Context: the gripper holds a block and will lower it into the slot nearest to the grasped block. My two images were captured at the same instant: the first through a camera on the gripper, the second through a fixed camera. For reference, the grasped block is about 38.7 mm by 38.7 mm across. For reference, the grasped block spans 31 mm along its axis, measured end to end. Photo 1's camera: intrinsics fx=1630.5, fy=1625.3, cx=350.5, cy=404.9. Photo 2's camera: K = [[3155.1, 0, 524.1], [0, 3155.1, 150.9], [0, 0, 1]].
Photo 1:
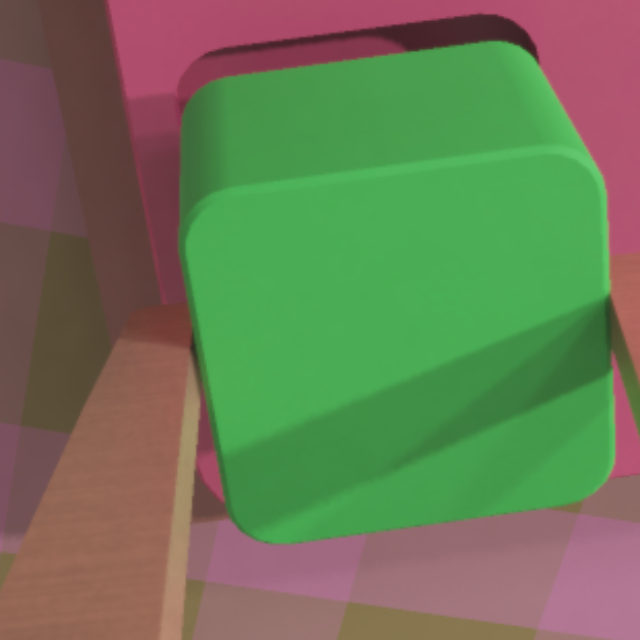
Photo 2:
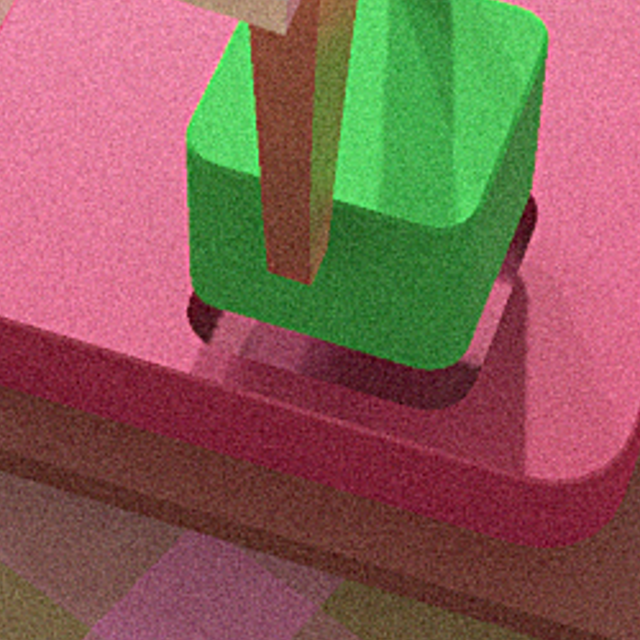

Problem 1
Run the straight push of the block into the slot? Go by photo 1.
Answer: Yes. It's lined up and straight, so push it straight in.
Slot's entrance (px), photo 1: (370, 202)
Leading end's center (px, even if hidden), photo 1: (376, 226)
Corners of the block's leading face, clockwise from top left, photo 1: (179, 87), (534, 39), (552, 350), (233, 395)
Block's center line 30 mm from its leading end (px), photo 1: (406, 354)
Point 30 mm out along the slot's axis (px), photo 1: (396, 321)
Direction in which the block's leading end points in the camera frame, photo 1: [-0.08, -0.50, 0.86]
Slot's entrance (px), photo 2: (365, 260)
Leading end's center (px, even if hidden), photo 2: (364, 228)
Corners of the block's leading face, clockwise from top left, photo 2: (281, 88), (537, 162), (452, 377), (183, 296)
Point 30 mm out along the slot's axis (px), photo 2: (370, 127)
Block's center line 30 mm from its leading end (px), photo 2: (370, 89)
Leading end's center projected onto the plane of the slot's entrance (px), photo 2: (363, 259)
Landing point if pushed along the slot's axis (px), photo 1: (370, 199)
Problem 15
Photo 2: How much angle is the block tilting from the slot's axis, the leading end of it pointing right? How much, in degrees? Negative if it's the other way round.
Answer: 0
